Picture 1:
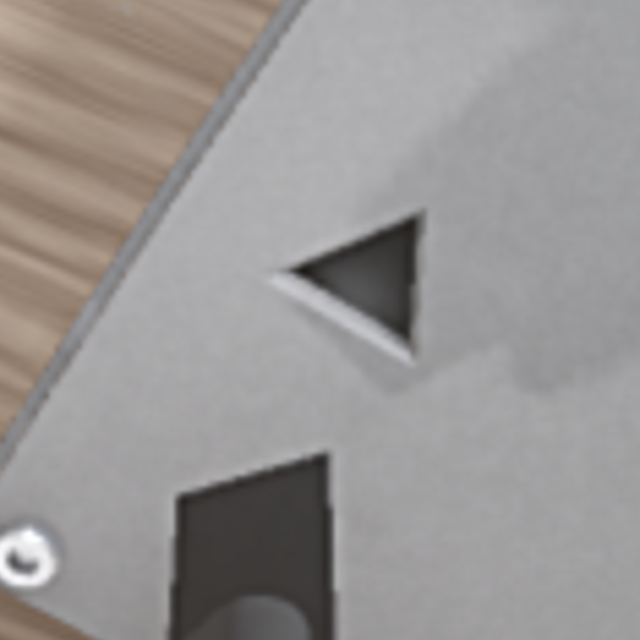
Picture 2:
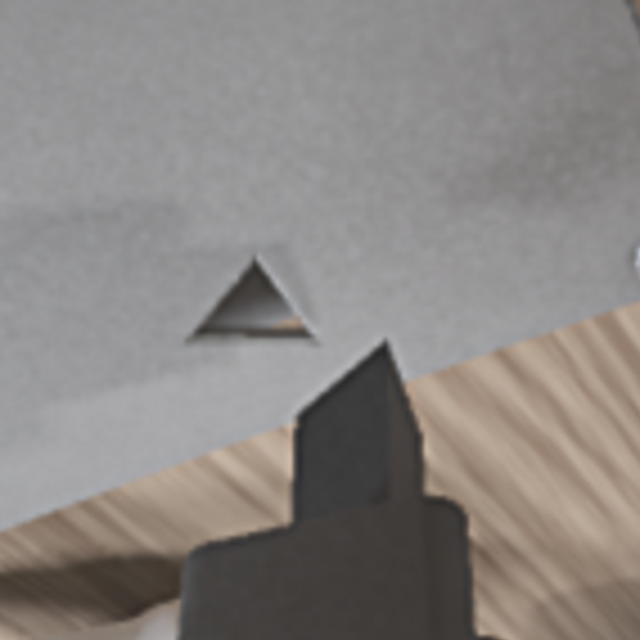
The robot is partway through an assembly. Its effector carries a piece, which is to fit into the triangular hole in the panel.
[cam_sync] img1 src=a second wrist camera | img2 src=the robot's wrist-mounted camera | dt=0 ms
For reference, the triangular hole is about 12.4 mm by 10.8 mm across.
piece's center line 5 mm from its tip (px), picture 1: (269, 548)
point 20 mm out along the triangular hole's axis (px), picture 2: (256, 473)
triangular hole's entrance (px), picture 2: (254, 315)
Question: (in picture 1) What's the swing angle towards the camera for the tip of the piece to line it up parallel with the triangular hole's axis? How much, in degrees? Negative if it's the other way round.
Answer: -4
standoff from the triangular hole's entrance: 16 mm
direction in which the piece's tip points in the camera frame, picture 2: [-0.01, -0.75, 0.66]
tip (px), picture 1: (269, 503)
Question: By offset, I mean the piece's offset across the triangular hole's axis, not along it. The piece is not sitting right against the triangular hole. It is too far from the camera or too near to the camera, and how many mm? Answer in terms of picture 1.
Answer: Too far from the camera, by 11 mm.
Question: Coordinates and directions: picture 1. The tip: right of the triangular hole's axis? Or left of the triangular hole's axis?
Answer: left
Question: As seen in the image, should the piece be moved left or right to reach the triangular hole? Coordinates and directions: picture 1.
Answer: Right
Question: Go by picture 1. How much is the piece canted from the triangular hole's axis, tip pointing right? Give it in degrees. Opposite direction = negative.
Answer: -7
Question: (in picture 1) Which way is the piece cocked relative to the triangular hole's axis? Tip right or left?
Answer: left
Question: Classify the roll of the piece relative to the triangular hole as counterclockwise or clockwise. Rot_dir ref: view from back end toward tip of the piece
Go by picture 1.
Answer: clockwise
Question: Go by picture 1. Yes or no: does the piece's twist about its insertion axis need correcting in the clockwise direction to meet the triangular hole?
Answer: No
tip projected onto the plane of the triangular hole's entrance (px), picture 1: (293, 389)
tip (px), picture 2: (368, 395)
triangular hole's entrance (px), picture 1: (367, 285)
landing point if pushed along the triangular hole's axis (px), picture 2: (359, 273)
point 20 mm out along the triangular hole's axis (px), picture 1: (344, 424)
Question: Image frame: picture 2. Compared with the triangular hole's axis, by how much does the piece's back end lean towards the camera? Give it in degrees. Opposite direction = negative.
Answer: 8
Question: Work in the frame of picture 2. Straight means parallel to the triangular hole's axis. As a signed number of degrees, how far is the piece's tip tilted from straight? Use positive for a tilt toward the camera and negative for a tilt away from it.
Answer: -8°
